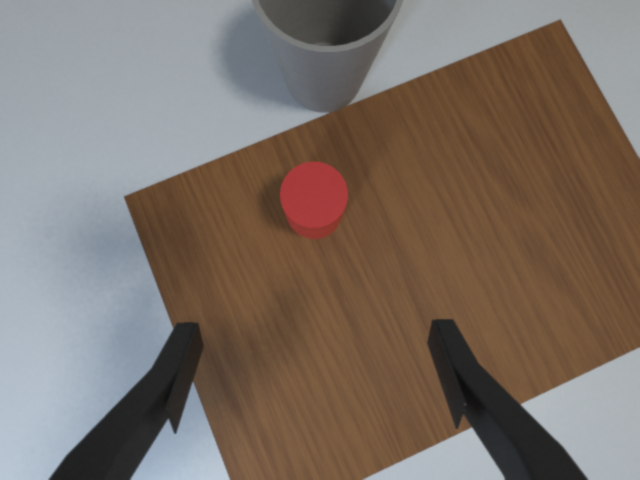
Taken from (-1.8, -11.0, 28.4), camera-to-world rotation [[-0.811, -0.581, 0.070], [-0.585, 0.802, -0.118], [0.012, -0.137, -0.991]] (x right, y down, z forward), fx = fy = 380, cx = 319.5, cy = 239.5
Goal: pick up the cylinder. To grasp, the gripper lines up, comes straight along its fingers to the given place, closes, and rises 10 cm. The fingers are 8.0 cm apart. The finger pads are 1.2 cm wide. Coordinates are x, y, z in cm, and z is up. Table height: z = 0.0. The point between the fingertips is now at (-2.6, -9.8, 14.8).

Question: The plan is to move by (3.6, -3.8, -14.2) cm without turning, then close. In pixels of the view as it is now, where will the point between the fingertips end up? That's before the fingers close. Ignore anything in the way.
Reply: (306, 241)

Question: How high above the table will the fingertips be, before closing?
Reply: 0.6 cm

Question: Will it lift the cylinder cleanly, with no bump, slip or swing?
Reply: No.

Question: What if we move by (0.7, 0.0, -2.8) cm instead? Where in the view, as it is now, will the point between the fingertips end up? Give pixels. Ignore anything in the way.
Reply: (302, 315)
